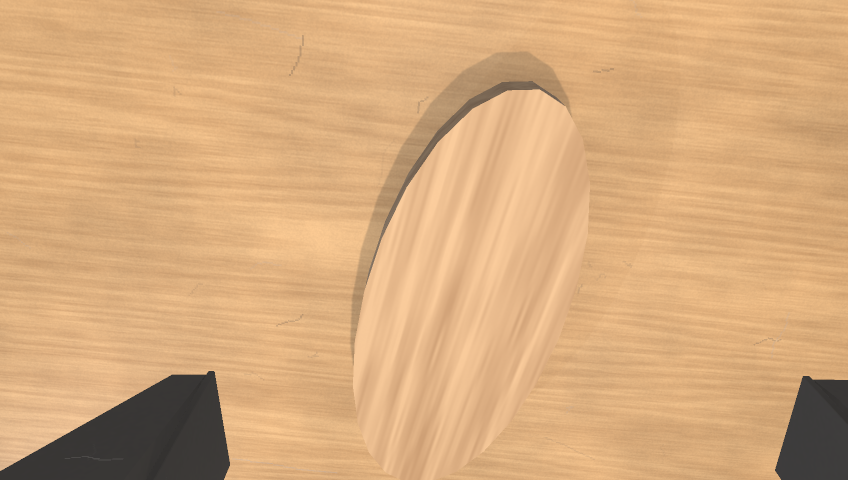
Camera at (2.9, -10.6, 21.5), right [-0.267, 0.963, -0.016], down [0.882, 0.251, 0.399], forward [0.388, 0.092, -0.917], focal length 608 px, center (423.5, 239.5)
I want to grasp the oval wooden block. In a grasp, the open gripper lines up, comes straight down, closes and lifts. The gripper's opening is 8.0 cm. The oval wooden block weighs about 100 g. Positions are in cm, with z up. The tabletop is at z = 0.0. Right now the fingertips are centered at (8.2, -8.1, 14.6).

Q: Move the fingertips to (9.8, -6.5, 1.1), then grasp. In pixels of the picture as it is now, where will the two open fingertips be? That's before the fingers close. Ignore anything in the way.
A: (379, 210) and (602, 211)

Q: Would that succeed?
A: Yes.

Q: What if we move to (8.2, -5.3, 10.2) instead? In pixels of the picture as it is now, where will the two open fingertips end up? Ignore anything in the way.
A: (419, 309) and (796, 312)

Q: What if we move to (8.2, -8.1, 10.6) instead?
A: (286, 285) and (680, 288)
